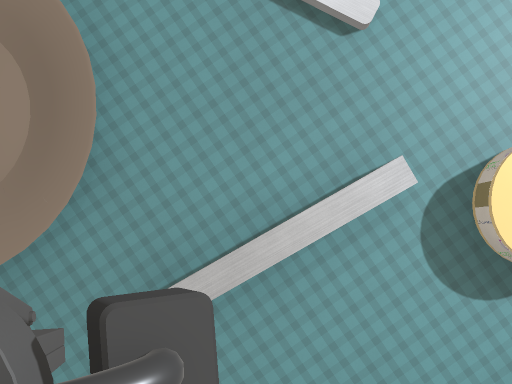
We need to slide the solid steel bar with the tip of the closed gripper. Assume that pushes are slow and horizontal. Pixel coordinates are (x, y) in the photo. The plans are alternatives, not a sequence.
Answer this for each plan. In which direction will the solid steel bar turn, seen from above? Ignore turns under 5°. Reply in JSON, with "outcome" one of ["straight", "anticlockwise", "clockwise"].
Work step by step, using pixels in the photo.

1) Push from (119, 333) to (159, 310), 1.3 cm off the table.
Center of mass: (279, 242)
The line of the push goes through the center of mass.
That leaves almost no lever to turn it.
Answer: {"outcome": "straight"}

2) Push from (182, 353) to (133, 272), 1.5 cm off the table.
Center of mass: (279, 242)
Looking along the push, its line passes 9.3 cm left of the center of mass.
Pushing on the left turns it clockwise.
Answer: {"outcome": "clockwise"}

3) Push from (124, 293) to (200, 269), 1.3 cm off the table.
Center of mass: (279, 242)
Looking along the push, its line passes 0.1 cm right of the center of mass.
That leaves almost no lever to turn it.
Answer: {"outcome": "straight"}

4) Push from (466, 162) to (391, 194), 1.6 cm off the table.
Center of mass: (279, 242)
The line of the push goes through the center of mass.
That leaves almost no lever to turn it.
Answer: {"outcome": "straight"}
